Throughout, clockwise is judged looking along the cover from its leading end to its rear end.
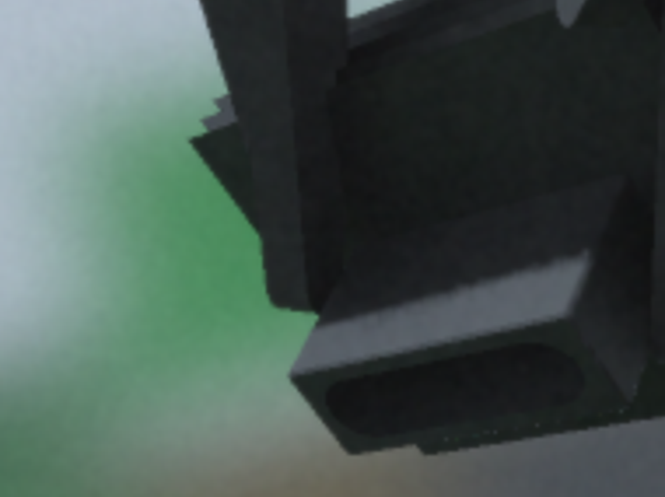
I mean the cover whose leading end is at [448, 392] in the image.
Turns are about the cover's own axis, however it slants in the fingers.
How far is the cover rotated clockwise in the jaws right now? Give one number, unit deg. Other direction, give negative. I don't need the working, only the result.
-25
